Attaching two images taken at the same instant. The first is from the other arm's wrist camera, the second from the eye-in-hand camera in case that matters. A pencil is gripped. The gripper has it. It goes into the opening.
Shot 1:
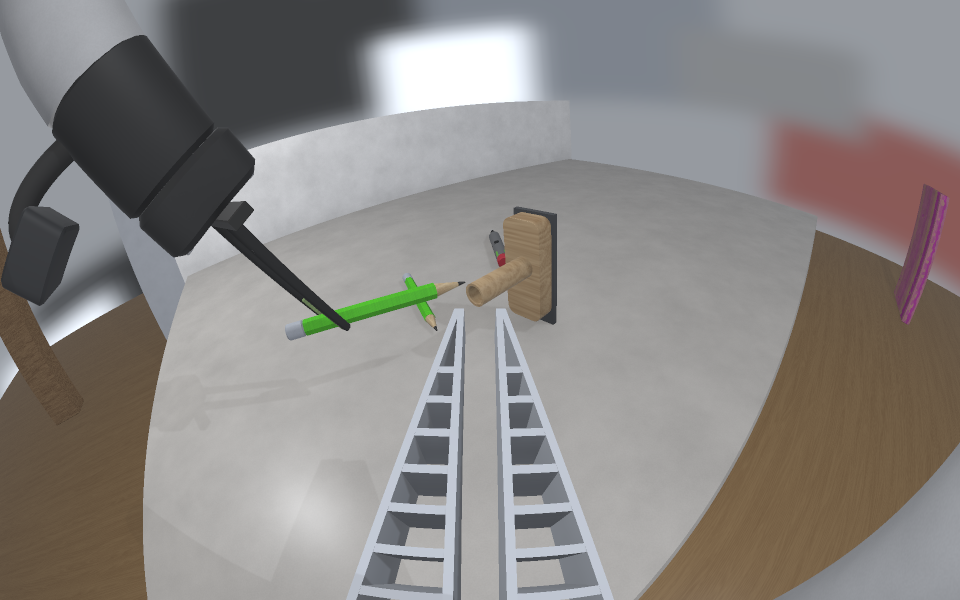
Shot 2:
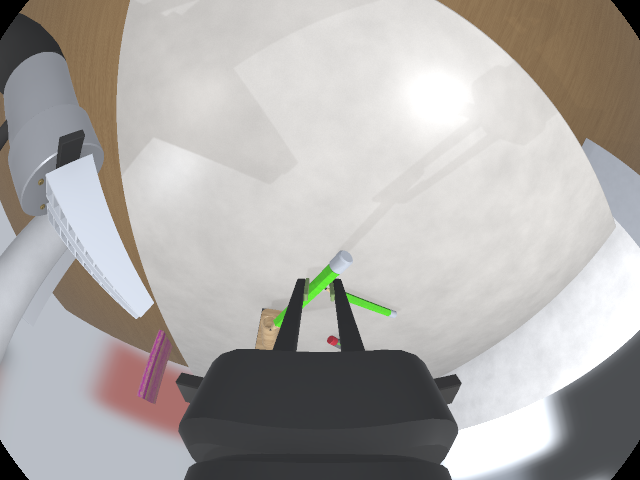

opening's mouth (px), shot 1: (474, 295)
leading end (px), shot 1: (465, 282)
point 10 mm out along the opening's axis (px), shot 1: (464, 301)
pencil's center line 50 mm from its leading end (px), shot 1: (394, 301)
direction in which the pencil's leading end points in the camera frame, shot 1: [0.91, -0.27, 0.32]
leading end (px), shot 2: (269, 330)
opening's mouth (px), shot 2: (269, 321)
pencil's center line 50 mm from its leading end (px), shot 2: (292, 309)
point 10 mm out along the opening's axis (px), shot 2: (269, 317)
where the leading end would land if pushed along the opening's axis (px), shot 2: (269, 332)
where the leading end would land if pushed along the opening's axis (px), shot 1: (470, 278)
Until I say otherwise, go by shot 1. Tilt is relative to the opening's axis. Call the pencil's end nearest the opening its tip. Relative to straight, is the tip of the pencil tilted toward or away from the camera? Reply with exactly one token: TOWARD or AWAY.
TOWARD
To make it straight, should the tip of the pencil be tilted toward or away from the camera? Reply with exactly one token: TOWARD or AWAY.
AWAY
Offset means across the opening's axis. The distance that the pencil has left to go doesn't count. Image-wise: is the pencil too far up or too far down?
Too far up
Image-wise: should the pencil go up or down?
Down
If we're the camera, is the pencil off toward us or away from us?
toward us
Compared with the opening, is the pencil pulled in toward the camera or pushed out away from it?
Pulled in
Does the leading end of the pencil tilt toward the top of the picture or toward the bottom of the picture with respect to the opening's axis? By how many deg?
down, 13°
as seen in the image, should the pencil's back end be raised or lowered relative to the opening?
it should be lowered.
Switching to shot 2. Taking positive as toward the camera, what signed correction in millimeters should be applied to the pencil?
-12.7 mm
